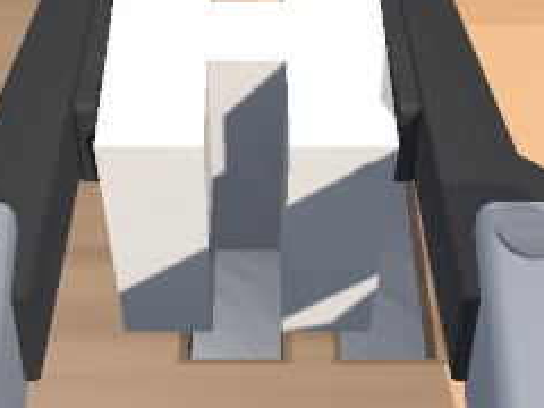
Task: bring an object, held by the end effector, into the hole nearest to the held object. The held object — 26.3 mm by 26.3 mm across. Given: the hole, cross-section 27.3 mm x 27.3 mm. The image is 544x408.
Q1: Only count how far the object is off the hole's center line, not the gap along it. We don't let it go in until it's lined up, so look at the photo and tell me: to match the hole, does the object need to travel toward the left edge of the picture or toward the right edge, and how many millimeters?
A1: Toward the right edge, 7.2 mm
